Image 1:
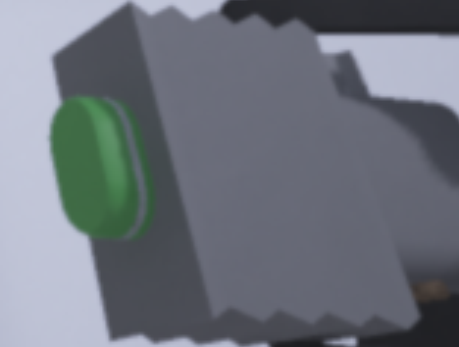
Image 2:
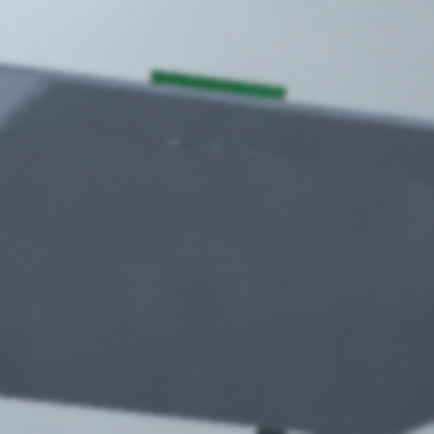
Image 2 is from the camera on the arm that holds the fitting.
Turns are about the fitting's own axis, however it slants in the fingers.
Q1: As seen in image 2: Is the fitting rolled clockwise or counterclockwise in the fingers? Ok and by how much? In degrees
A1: clockwise, 12°

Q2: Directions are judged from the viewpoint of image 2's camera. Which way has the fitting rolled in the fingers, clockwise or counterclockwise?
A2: clockwise

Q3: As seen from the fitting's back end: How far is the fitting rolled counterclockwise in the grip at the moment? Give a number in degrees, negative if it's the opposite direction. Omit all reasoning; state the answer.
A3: -12

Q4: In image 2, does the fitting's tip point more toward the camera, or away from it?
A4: away

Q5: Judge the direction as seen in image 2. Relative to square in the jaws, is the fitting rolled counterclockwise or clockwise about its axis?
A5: clockwise
